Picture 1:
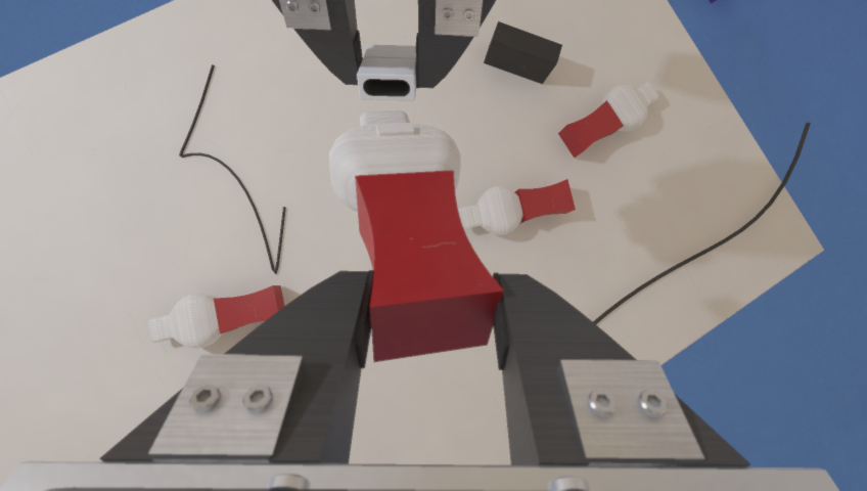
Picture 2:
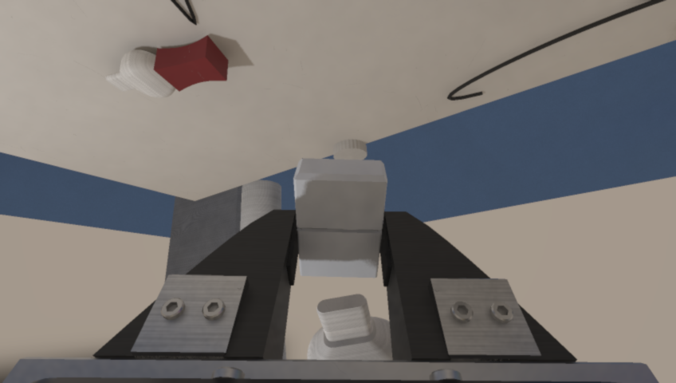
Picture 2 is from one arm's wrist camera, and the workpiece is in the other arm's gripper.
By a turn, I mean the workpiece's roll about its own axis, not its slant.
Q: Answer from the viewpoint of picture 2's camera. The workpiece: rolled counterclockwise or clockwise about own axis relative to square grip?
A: Counterclockwise
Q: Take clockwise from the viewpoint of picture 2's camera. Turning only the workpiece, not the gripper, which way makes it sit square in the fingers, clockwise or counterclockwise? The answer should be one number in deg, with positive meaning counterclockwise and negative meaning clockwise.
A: -3
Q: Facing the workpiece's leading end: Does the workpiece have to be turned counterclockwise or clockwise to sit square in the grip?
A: Clockwise
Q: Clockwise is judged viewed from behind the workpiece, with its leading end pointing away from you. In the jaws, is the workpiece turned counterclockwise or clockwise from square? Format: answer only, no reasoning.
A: Clockwise
